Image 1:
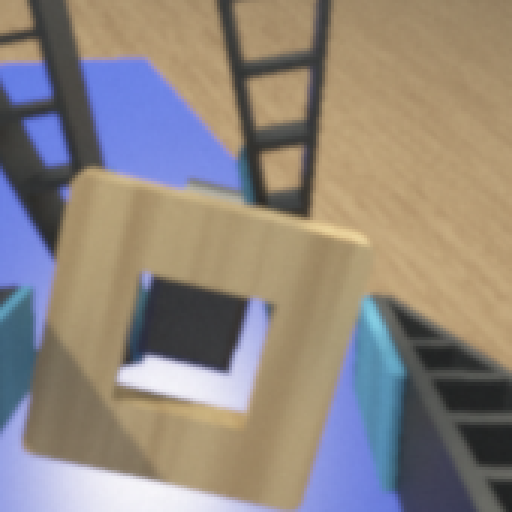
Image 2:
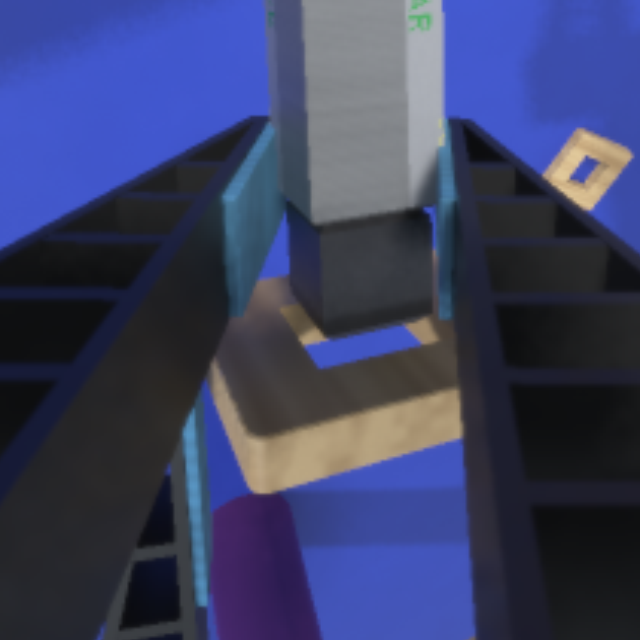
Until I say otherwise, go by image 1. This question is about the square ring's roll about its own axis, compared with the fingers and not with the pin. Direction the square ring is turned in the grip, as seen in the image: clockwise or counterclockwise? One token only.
clockwise
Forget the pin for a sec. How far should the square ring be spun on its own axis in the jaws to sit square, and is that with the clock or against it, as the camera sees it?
12.7 degrees against the clock
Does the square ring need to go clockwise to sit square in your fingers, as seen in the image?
No
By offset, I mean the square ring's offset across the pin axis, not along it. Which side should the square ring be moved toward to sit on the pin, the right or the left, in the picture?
left
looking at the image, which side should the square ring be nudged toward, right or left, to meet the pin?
left
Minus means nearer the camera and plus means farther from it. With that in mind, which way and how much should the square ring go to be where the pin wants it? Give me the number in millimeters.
-1.3 mm
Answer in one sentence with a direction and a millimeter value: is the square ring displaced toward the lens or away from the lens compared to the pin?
It is displaced 1.3 mm away from the lens.
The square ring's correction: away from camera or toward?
Toward the camera.
